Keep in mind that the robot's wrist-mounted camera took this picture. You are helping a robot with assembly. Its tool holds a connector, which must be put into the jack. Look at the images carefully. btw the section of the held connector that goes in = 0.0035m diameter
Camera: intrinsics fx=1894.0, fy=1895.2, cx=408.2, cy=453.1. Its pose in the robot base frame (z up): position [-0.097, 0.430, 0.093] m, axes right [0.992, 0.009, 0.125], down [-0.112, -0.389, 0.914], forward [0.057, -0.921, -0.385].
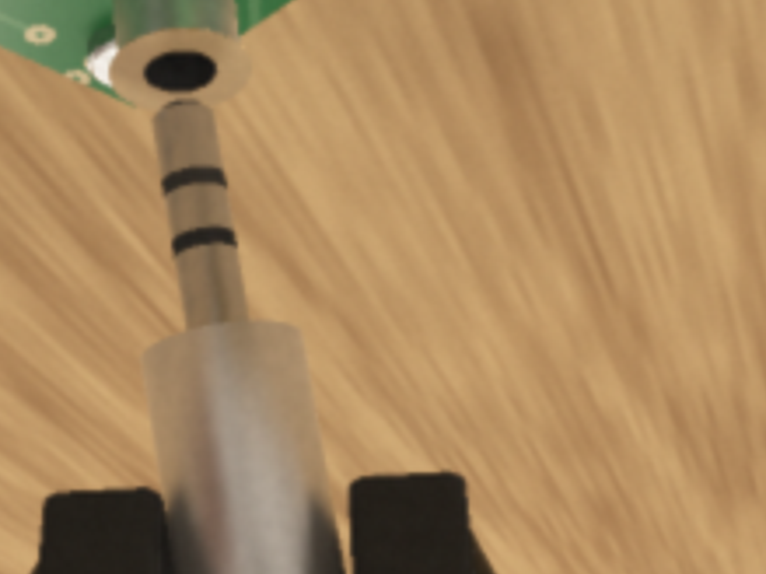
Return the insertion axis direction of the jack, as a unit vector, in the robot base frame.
[0.00, 0.00, -1.00]
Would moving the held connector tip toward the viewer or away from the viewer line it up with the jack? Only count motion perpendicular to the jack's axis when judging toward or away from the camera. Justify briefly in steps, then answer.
Tip at (181, 108), jack at (180, 71)
Gap along the axis ≈ 1.6 mm
Pushed straight in, it lands at (179, 84)
Its miss has a component of 13.2 px away from the viewer
Scale that way ≈ 10.48 px/mm
Offset = 13.2 / 10.48 = 1.3 mm
=> Toward
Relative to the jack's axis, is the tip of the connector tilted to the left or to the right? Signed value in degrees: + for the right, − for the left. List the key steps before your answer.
Tip at (181, 108)
20 mm back along its center line: (240, 455)
If it were straight, that would be at (212, 439)
The difference has a component of 26.9 px to the right
At about 19.32 px/mm, that's 26.9 / 19.32 = 1.4 mm
Its tail end leans asin(1.4 / 20) = 4° that way, so its tip points to the left
=> -4
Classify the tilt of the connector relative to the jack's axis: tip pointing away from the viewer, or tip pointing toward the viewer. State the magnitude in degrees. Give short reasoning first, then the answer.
If it were straight, the connector would be seen about 56° from end-on
It's seen about 66° from end-on
Its tail end leans 66 - 56 = 10° away from the viewer, so its tip points toward the viewer
=> Toward, 10°
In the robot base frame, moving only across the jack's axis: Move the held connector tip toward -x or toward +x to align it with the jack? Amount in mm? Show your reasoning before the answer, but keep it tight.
Move to the right ≈ 0.2 mm, along [1.00, -0.05, 0.00]
Move away from the viewer ≈ -1.3 mm, along [-0.05, -1.00, 0.00]
x: 0.2 × 1.0 + -1.3 × -0.05 = 0.3 mm
=> +x, 0.3 mm
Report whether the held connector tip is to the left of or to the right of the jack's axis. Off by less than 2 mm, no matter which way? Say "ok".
ok
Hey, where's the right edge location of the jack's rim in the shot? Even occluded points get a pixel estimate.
(217, 68)
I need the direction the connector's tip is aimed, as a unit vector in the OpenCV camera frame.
[-0.18, -0.96, 0.22]
